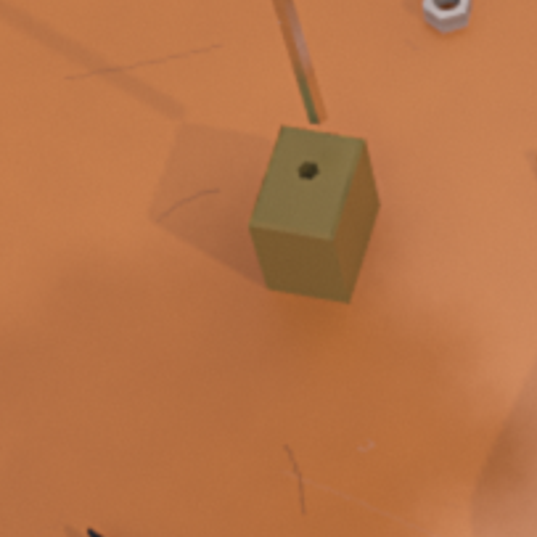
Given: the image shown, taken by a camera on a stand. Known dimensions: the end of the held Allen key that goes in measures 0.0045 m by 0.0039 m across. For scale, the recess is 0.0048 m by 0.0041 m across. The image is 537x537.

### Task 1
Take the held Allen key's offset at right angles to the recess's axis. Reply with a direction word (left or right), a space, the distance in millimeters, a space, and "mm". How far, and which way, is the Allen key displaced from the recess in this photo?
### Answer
right 4.5 mm
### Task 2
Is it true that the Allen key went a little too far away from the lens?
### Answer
Yes
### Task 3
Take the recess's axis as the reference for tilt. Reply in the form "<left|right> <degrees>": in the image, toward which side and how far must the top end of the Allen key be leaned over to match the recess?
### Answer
right 2
